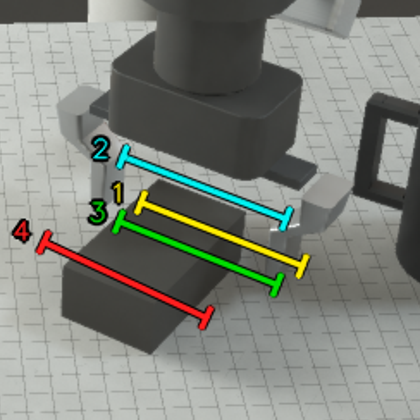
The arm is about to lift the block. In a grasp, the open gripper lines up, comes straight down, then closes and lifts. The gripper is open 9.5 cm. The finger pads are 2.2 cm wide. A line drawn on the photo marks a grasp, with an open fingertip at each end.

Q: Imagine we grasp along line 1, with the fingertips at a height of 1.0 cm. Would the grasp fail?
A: No.
